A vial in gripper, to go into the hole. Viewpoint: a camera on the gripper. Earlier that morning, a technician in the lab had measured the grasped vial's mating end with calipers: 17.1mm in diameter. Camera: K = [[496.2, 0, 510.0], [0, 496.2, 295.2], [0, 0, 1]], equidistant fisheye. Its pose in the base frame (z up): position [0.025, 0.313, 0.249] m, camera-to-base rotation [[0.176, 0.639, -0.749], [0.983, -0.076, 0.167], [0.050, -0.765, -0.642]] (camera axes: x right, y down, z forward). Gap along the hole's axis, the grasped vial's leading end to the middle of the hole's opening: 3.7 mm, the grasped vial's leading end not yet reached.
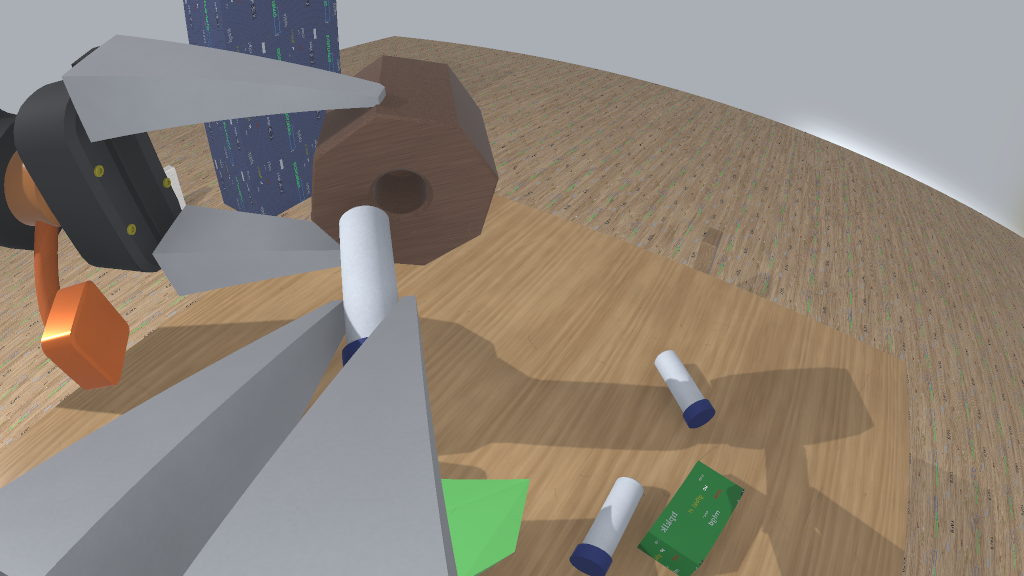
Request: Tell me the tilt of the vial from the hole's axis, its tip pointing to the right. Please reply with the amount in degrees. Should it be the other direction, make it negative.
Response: -6
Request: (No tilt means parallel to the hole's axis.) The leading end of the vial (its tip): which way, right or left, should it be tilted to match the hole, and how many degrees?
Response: Right, 6°
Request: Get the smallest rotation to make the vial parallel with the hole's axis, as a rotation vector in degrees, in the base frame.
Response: [-1, -13, -4]
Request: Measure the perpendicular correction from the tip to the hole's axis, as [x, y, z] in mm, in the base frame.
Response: [0.9, 13.1, 6.4]
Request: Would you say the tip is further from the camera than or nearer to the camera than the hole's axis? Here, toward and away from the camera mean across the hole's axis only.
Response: Further
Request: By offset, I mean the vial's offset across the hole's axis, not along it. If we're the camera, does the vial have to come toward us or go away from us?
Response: toward us
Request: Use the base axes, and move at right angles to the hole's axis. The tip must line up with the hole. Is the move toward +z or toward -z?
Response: +z
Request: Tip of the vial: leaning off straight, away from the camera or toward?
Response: Toward
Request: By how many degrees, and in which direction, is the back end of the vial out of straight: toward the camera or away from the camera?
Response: 12°, away from the camera
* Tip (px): [363, 220]
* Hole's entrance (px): [400, 195]
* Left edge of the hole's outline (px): [373, 194]
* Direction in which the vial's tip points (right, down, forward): [-0.22, -0.86, 0.45]
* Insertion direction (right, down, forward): [-0.17, -0.74, 0.65]
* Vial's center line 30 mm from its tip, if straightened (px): [359, 284]
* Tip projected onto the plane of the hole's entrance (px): [364, 213]
